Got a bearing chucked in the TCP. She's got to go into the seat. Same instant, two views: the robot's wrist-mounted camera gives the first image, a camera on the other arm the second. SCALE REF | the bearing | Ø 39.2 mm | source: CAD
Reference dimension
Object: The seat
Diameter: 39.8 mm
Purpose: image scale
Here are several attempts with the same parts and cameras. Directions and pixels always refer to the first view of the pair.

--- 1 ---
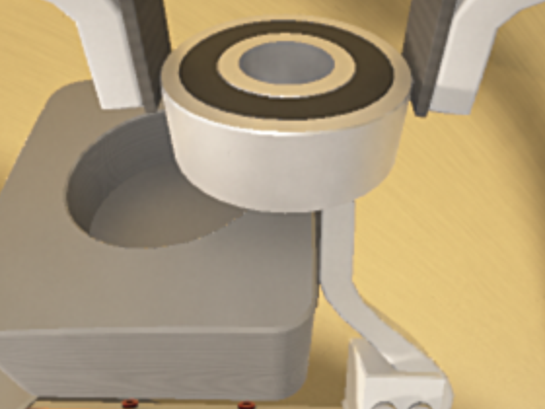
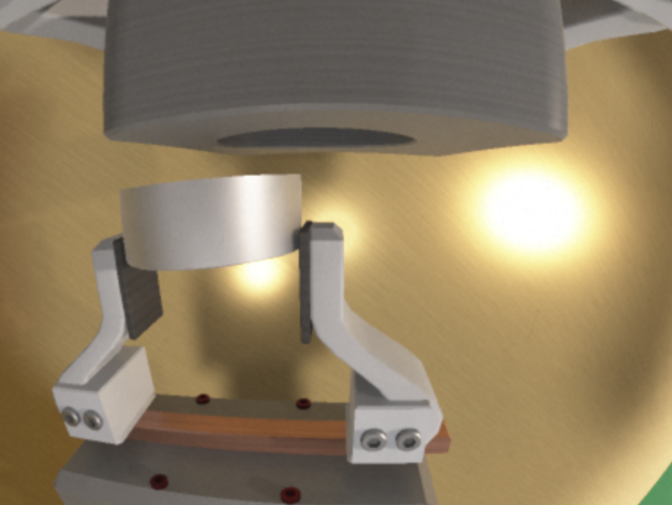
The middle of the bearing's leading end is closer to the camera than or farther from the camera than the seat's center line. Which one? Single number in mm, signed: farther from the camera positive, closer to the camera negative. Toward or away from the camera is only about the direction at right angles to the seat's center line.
-3
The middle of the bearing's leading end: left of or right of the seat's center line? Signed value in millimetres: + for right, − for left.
22
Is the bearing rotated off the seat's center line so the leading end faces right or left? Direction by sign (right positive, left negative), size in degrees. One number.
0
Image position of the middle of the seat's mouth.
(165, 167)

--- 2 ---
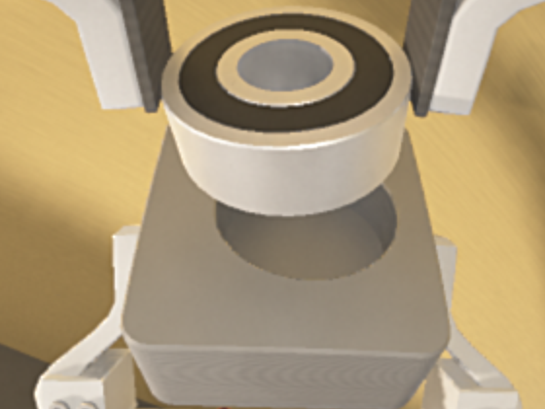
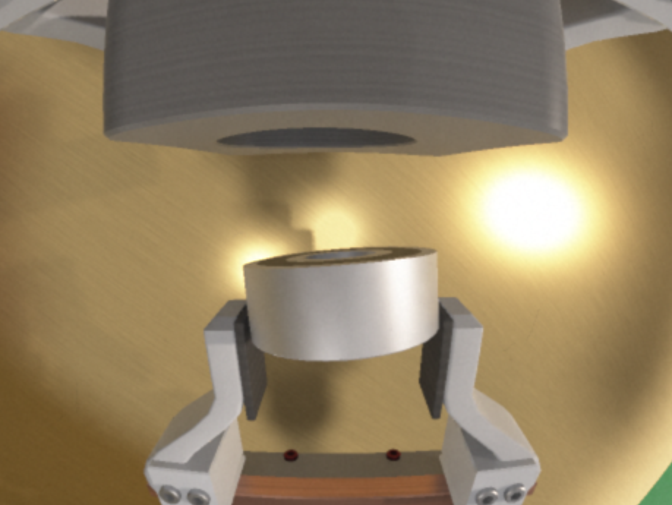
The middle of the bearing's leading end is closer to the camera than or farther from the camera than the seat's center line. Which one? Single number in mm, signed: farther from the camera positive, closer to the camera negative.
-4
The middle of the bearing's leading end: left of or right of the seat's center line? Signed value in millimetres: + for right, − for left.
-5
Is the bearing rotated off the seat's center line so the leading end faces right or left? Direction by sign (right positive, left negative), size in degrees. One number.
5
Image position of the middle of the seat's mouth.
(307, 206)

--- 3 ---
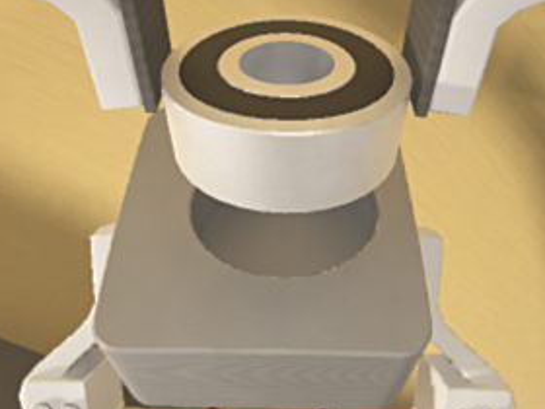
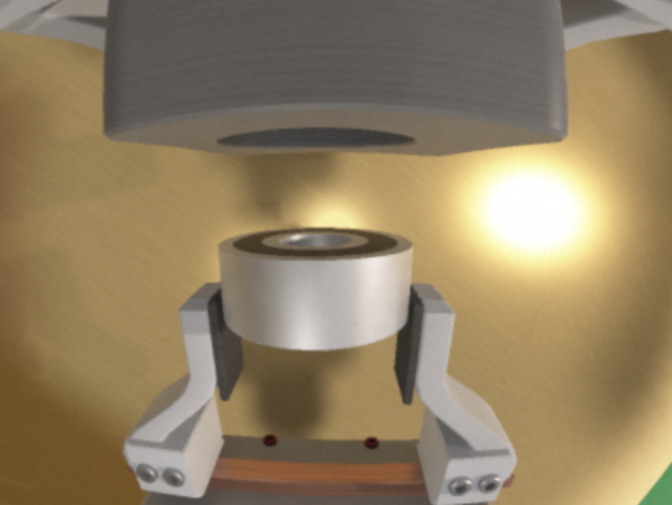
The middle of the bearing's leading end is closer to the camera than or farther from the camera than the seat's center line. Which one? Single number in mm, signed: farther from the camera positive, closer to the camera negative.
-3
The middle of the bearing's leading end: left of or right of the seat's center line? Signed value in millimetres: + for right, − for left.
0
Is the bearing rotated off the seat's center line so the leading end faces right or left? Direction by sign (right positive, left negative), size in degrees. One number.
0
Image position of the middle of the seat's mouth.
(284, 200)
